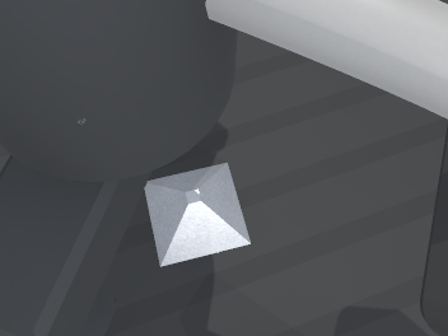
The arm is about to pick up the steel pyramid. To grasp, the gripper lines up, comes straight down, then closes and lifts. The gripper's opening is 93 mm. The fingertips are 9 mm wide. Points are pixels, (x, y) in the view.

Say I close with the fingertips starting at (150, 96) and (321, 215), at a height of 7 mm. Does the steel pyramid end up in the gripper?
No
